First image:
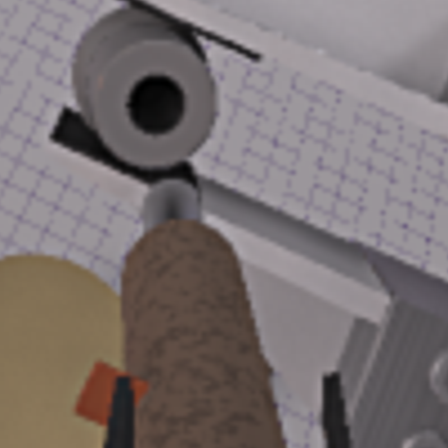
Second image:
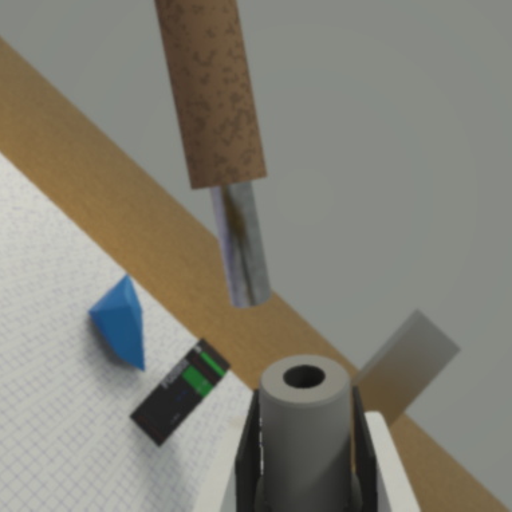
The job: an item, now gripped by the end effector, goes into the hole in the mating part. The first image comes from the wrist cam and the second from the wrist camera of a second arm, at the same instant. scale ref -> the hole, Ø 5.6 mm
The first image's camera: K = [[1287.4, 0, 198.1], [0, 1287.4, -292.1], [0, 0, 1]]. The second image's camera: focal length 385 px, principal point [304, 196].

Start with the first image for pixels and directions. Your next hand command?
Swing the item's tail end 3° to the right and 7° toward the top of the picture, pivoting on its leading end. Move the item 7 mm toward the top of the picture. Then push it straight in.
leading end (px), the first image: [171, 207]
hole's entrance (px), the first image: [156, 104]
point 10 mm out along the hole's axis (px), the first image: [166, 122]
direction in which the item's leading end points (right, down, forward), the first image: [-0.07, 0.02, 1.00]
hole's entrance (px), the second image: [304, 376]
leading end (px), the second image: [251, 299]
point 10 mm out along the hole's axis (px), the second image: [301, 306]
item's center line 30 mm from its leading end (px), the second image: [207, 63]
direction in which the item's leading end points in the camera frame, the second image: [0.16, 0.98, 0.10]
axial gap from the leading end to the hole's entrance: 12 mm
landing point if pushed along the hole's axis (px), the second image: [256, 390]
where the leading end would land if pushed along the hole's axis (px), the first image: [158, 177]
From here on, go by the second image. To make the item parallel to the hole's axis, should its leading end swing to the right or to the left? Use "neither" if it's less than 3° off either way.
left
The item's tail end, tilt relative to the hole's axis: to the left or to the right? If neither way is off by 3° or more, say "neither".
left
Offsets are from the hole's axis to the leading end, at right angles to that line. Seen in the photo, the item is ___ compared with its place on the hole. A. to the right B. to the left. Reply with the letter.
B
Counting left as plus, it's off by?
7 mm
